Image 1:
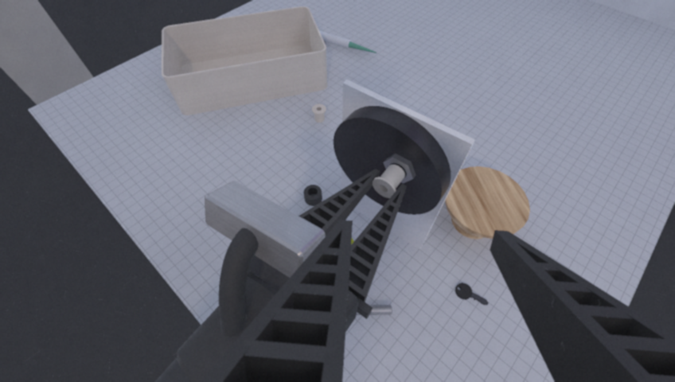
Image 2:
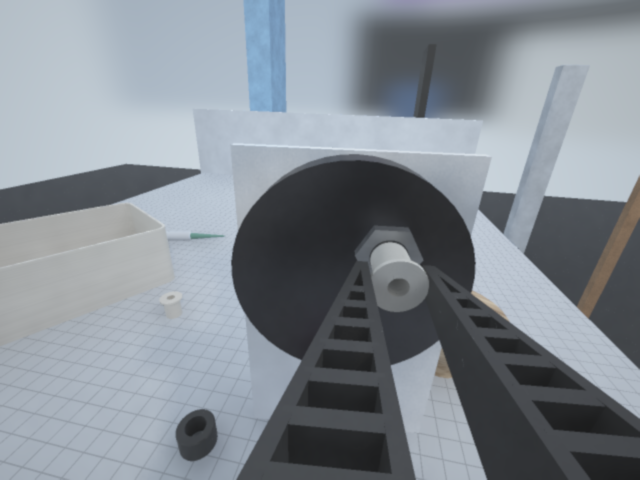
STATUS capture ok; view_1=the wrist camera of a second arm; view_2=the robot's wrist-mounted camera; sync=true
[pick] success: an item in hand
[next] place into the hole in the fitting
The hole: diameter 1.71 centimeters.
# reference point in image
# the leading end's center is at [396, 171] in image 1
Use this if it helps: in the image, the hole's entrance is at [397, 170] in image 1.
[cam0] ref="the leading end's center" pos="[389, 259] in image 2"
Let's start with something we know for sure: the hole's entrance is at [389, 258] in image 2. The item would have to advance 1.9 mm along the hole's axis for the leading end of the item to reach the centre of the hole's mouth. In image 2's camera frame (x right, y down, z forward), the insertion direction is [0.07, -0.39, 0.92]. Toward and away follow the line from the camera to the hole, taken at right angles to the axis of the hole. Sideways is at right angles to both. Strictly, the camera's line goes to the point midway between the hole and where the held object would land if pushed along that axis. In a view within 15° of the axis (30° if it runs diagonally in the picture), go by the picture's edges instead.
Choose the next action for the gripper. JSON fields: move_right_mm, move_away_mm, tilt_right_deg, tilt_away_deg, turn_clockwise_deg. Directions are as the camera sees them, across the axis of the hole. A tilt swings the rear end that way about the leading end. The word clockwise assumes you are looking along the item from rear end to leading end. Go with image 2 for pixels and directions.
{"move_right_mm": 0.1, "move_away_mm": 0.4, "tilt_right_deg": -1, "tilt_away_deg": 0, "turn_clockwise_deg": 0}
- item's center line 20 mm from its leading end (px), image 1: [384, 187]
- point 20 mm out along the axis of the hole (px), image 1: [385, 186]
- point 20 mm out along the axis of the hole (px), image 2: [396, 283]
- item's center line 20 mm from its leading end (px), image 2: [397, 285]
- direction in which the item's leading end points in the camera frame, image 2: [0.06, -0.40, 0.92]
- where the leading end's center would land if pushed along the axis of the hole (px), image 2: [388, 257]
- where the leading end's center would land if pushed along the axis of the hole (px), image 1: [397, 170]

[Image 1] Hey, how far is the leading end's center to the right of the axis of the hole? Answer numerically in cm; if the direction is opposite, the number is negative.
-0.03
